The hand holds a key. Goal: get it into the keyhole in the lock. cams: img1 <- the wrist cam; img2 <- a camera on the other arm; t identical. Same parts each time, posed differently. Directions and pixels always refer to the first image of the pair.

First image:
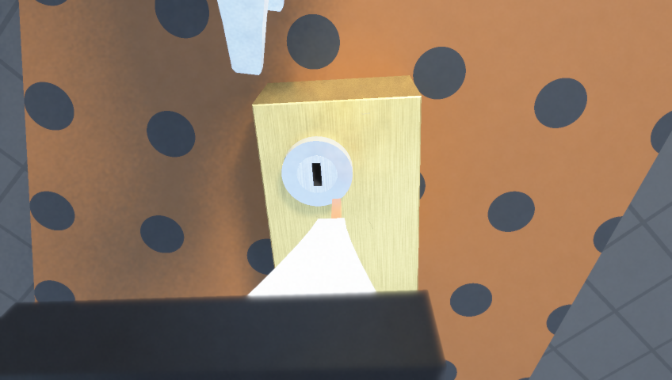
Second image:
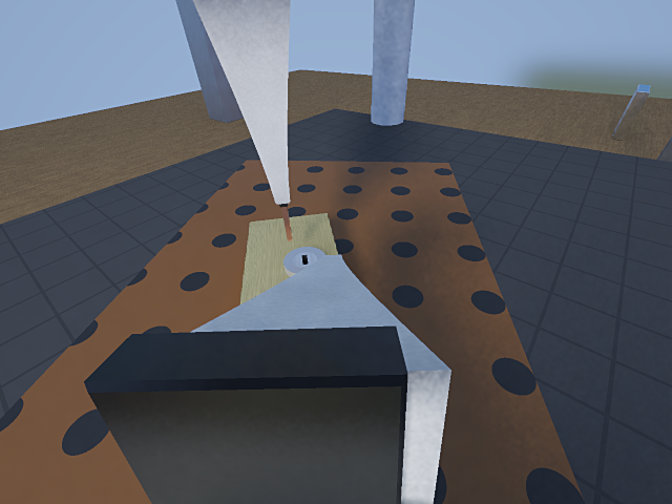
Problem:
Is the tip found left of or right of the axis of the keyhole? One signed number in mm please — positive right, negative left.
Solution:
8.2
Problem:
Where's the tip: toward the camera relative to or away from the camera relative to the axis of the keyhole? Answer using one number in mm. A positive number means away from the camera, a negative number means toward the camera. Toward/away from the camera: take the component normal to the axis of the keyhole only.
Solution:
6.3
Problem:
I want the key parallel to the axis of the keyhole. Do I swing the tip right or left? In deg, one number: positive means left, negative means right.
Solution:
0
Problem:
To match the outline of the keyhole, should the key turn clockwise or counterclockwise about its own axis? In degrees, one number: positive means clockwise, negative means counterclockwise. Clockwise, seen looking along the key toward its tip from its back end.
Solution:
0
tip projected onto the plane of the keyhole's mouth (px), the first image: [337, 192]
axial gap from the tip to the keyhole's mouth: 10.4 mm

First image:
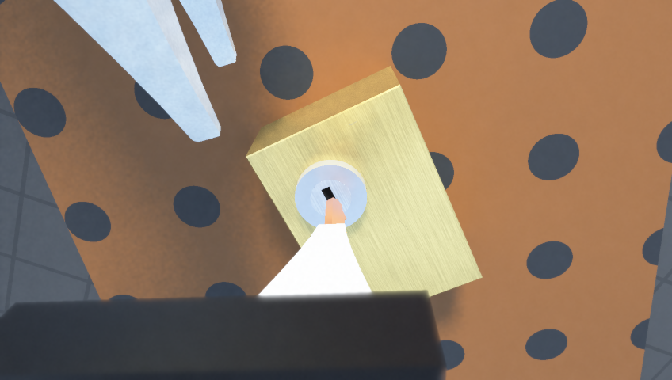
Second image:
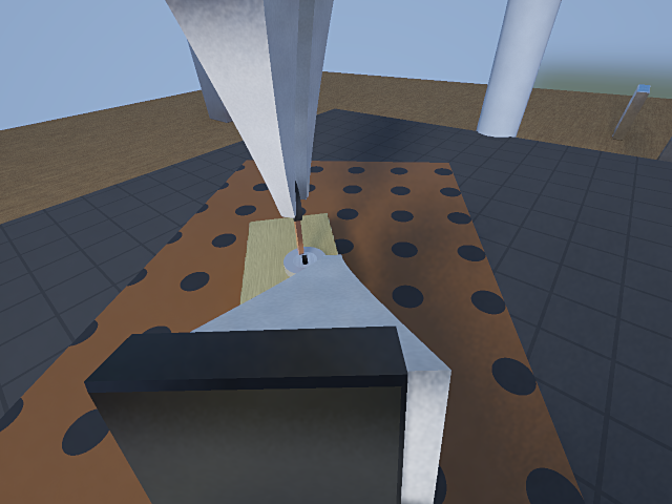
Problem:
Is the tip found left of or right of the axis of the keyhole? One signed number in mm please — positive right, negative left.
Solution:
2.1
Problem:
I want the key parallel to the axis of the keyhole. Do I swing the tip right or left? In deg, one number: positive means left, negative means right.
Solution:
0
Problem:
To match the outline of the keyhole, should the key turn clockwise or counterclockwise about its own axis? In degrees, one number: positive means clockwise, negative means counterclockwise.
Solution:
7
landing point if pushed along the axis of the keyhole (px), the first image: [336, 198]
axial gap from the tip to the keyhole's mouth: 4.4 mm

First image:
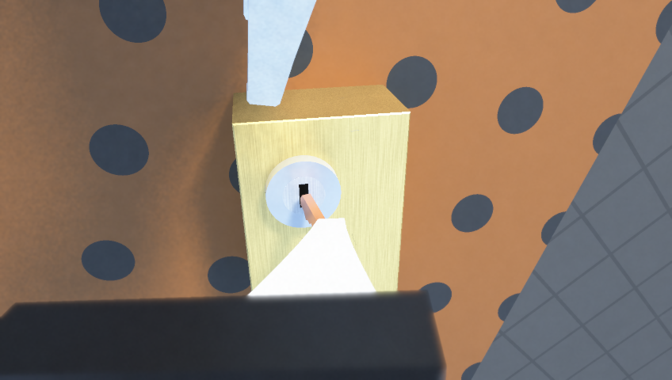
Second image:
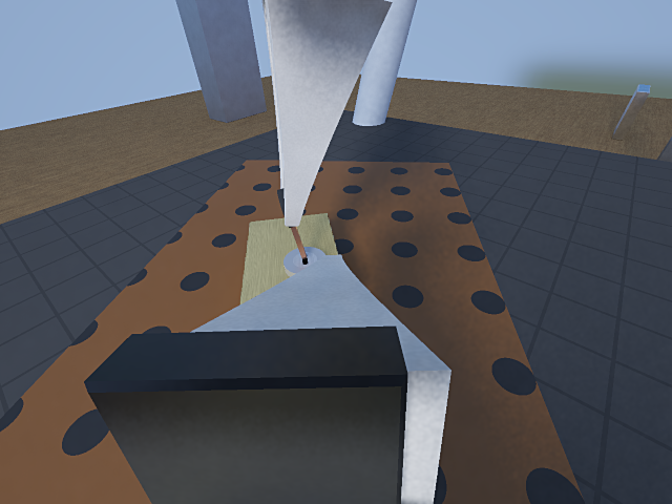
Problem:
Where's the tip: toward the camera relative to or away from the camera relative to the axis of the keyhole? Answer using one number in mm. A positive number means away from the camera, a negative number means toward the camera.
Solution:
1.5
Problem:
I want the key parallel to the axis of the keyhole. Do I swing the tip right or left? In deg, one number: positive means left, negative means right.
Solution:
-9
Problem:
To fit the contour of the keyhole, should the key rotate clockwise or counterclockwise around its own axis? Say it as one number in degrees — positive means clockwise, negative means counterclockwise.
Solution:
3
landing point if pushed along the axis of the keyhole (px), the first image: [304, 199]
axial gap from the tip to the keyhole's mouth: 0.6 mm

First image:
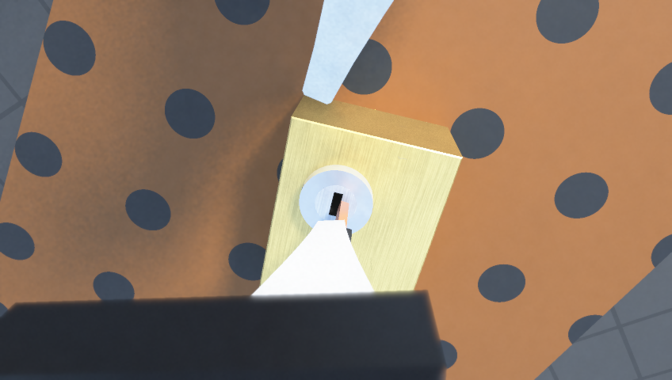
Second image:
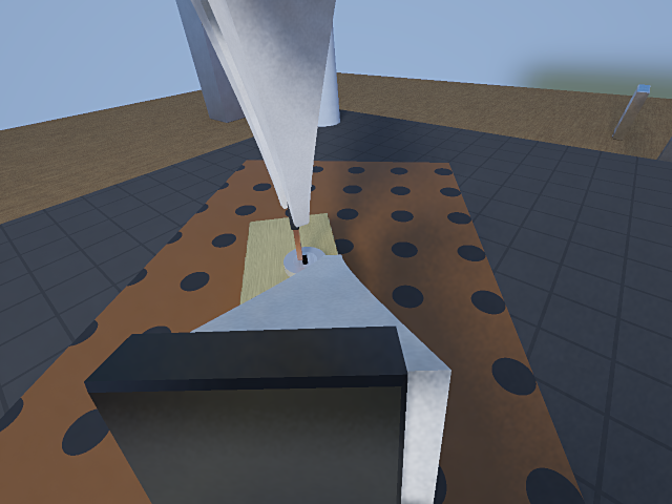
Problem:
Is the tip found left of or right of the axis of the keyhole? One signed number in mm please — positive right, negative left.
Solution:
2.4
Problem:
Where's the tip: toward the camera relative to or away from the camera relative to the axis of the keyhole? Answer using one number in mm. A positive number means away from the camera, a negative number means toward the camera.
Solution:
1.2
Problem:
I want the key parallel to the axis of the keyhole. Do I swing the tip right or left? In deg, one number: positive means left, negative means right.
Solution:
0
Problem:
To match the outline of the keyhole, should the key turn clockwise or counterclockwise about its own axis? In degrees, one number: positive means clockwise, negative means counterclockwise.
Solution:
-3
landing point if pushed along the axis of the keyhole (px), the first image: [342, 208]
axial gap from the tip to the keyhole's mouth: 0.2 mm
